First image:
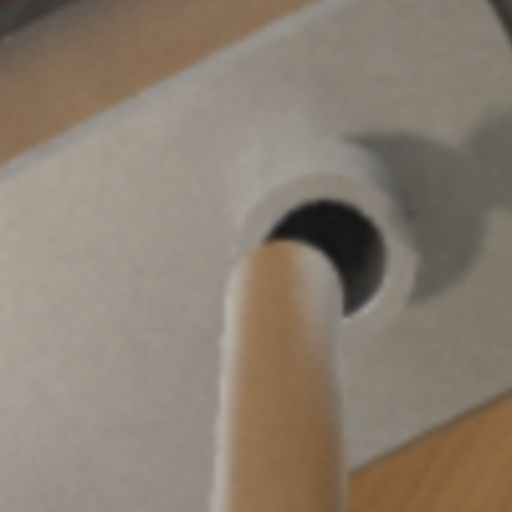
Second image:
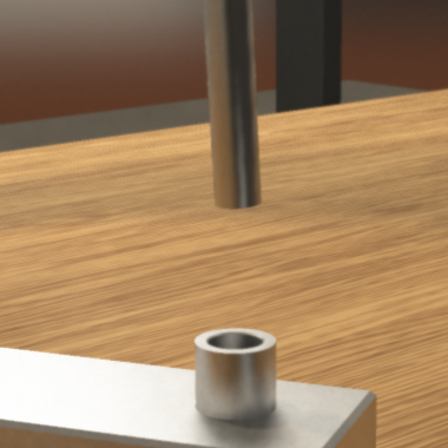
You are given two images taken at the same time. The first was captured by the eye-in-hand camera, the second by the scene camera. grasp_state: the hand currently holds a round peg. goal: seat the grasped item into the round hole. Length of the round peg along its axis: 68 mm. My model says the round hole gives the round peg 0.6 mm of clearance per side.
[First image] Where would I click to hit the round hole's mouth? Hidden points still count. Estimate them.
(325, 262)
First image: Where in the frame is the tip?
(284, 296)
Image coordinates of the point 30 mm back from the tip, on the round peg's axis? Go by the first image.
(281, 496)
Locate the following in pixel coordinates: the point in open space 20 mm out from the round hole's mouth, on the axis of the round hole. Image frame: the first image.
(329, 354)
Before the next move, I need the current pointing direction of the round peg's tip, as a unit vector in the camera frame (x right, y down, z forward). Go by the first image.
[0.01, -0.29, 0.96]
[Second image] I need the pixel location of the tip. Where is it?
(238, 203)
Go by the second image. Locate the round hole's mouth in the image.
(235, 340)
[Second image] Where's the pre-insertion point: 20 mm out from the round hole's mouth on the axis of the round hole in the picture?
(234, 196)
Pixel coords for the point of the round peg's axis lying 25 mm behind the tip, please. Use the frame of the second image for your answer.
(228, 18)
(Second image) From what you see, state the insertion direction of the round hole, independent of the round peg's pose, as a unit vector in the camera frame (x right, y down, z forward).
[0.01, 0.97, 0.24]
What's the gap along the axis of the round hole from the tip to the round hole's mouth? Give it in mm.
18.3 mm
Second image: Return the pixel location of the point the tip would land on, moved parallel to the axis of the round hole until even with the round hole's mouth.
(238, 332)
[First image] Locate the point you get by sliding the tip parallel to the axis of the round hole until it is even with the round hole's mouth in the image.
(283, 216)
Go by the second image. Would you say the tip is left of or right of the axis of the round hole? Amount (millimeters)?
Right, 0.5 mm
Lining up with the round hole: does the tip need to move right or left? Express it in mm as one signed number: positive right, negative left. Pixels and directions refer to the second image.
-0.5
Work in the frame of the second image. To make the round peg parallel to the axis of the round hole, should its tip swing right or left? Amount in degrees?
Left, 3°
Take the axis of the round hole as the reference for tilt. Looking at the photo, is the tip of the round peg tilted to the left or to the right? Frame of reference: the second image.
To the right.
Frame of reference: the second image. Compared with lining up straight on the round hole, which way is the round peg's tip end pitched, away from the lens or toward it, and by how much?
Away from the lens, 2°
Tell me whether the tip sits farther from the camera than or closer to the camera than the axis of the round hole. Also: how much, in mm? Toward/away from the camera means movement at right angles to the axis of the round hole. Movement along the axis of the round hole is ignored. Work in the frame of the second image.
Farther, 3.8 mm
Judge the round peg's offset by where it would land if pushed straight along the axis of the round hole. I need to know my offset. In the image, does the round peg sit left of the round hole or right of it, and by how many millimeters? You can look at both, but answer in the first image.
Left of it, 2.5 mm
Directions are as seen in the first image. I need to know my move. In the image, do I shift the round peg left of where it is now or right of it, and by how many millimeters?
Right of it, 2.5 mm
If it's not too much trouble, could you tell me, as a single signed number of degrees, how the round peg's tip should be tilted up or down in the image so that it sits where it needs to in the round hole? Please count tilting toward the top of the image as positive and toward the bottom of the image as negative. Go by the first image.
-3°
